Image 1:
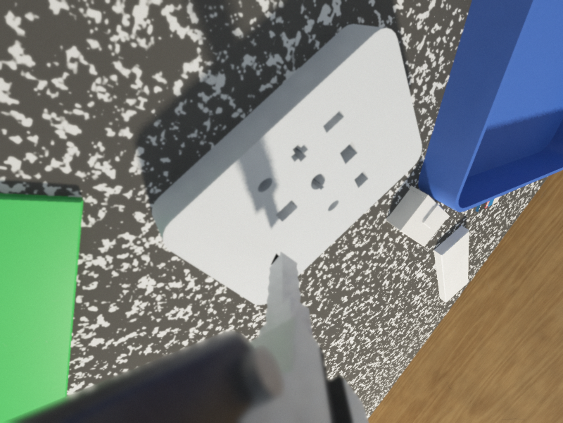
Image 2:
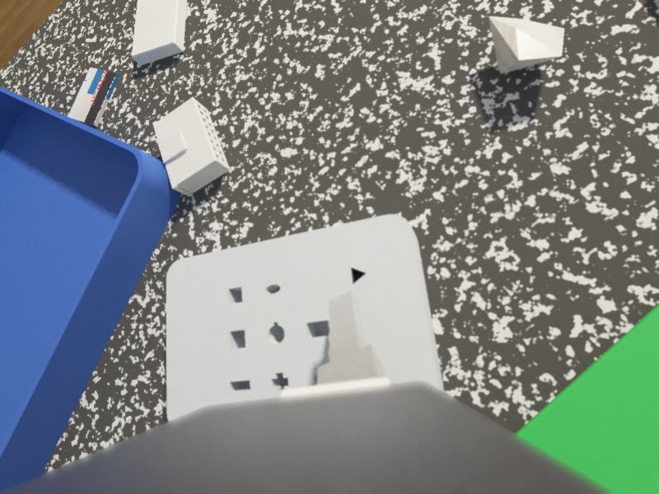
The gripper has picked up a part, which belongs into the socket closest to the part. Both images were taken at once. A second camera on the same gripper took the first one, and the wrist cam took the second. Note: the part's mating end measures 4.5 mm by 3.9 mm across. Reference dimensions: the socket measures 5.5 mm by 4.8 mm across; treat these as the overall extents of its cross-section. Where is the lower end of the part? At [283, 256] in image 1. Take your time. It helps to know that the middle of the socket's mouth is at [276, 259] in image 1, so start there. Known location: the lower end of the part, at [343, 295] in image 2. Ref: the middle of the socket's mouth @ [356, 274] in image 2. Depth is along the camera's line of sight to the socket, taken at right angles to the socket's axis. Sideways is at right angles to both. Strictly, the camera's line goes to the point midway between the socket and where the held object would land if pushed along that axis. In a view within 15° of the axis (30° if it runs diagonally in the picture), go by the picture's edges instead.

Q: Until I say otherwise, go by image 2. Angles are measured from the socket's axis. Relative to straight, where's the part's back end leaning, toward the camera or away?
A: It's leaning toward the camera.

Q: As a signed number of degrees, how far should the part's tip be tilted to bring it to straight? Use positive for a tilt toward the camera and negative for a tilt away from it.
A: +29°

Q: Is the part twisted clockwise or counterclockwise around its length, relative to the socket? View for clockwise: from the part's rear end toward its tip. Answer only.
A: Counterclockwise

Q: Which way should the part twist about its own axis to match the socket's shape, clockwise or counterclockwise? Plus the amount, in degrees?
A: Clockwise, 15 degrees

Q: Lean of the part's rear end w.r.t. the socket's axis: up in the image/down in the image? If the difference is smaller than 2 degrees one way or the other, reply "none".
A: Down

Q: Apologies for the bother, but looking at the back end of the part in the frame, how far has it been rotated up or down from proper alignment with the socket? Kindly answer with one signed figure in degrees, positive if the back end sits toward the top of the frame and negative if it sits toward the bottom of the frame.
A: -20°
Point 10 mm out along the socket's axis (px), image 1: [289, 275]
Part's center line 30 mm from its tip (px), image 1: [283, 303]
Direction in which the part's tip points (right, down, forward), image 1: [0.00, -0.29, 0.96]
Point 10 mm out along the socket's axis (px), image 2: [347, 270]
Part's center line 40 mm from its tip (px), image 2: [350, 374]
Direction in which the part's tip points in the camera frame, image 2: [0.00, -0.29, 0.96]
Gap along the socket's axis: 7 mm
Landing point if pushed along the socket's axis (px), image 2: [350, 296]
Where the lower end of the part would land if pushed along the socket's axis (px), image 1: [273, 245]

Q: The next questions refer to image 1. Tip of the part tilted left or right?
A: Right

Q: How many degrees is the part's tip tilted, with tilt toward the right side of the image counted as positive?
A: 16°
